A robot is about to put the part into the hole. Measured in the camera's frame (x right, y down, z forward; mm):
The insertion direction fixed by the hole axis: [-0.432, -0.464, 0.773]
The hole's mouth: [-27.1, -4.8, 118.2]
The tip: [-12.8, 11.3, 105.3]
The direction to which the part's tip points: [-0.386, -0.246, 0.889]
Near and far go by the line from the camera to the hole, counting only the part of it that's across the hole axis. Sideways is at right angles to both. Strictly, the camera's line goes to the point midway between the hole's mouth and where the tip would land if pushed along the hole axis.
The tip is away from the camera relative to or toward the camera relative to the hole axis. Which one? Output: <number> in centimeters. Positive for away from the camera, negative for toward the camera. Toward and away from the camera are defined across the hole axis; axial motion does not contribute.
0.83
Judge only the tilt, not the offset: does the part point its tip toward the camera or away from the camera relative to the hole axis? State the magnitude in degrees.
Away, 14 degrees
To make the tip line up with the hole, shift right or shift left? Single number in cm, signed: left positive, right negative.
0.17
